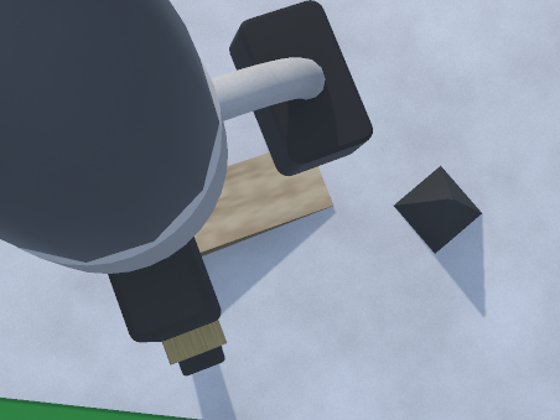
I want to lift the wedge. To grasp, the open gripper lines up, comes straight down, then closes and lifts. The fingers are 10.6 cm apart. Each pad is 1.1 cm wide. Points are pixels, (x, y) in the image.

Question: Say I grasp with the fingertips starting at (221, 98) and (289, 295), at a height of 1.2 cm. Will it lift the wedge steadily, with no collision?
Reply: Yes.
